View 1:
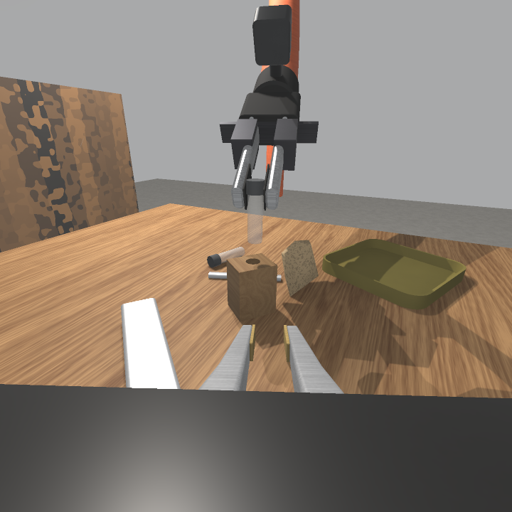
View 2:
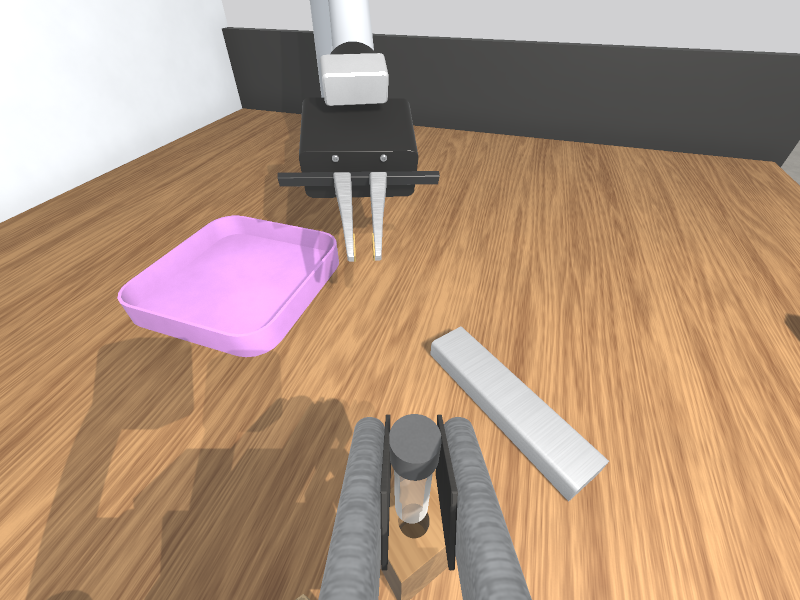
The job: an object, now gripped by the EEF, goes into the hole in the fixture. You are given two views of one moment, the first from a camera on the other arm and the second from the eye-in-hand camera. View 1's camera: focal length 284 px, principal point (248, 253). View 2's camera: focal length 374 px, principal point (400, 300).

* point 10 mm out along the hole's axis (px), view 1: (253, 251)
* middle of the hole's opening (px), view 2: (413, 520)
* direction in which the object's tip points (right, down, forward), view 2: [0.00, 0.74, 0.67]
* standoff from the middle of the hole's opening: 19 mm
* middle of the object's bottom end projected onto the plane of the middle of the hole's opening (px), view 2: (410, 522)
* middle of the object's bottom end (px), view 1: (254, 241)
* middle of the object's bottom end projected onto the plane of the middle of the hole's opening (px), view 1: (254, 261)
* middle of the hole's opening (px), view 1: (253, 261)
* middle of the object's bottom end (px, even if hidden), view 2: (411, 506)
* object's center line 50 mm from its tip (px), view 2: (414, 444)
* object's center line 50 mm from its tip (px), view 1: (255, 184)
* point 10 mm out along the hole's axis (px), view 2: (414, 511)
